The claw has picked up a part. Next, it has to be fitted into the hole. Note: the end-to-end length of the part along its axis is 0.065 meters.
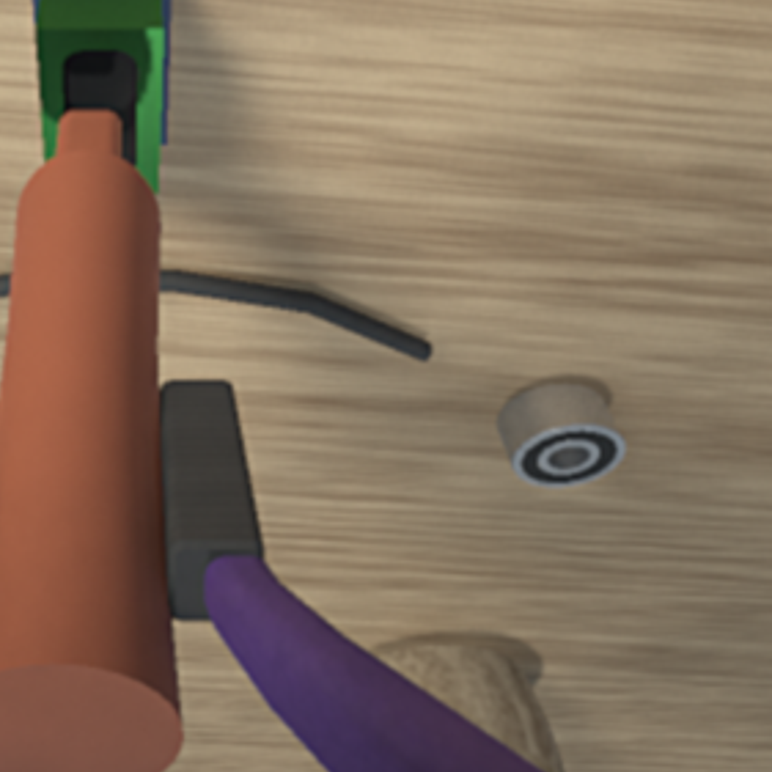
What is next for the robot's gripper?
It's lined up and straight, so slide it straight in.
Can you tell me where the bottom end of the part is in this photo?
[92, 168]
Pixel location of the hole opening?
[100, 116]
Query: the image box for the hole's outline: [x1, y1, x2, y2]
[61, 49, 138, 177]
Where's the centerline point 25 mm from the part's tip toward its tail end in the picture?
[84, 315]
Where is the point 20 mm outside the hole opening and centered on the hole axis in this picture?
[96, 211]
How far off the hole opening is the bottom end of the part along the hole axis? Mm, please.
11.5 mm
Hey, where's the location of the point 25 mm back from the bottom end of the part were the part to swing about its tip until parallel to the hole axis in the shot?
[84, 315]
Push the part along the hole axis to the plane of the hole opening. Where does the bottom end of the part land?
[94, 117]
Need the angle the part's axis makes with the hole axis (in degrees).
0°
